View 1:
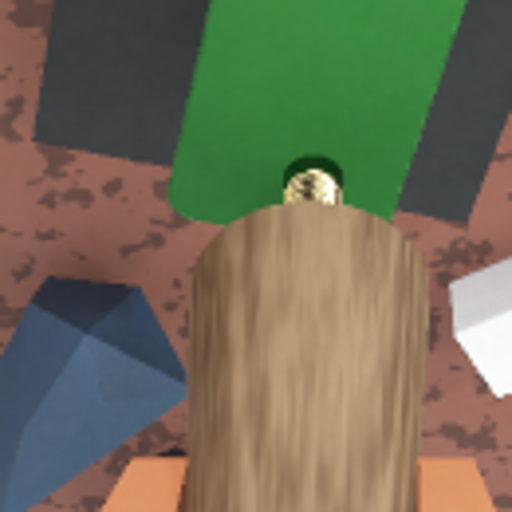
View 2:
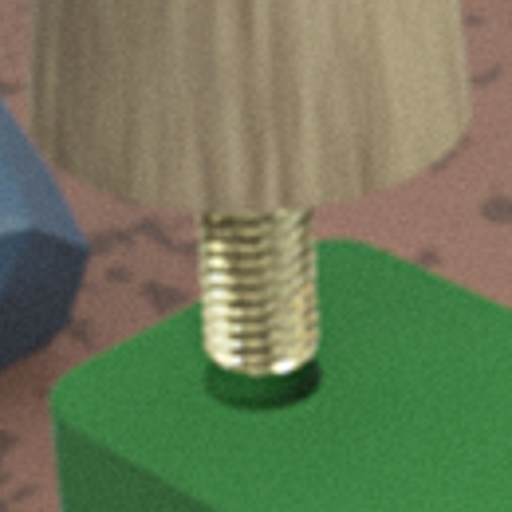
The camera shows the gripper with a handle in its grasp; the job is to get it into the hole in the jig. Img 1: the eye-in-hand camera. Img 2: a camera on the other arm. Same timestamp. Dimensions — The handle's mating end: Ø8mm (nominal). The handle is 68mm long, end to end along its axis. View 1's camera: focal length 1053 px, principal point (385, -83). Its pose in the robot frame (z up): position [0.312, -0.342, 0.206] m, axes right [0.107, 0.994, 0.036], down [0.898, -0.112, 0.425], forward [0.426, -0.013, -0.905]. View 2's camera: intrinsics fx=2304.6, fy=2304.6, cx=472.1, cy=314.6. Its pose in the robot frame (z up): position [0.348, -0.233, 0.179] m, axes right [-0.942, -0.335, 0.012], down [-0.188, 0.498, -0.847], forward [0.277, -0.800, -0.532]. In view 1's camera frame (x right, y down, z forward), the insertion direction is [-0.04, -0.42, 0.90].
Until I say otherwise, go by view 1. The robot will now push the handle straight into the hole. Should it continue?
Yes. It's lined up and straight, so guide it straight in.
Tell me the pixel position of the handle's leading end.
(313, 191)
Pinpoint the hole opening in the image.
(313, 179)
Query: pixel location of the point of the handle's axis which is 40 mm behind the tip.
(305, 444)
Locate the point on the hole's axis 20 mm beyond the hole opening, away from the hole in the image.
(309, 284)
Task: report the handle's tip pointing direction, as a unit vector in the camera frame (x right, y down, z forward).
[-0.04, -0.42, 0.90]
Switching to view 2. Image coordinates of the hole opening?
(262, 377)
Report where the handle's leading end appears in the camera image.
(261, 346)
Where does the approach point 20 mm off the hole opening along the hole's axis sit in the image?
(251, 129)
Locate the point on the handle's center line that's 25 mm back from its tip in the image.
(247, 25)
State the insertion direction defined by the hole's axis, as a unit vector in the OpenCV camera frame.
[-0.01, 0.85, 0.53]
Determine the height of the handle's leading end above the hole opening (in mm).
2.7 mm
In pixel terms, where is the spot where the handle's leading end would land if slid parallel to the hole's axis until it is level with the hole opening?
(263, 378)
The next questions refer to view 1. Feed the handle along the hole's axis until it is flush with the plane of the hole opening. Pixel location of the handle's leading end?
(314, 179)
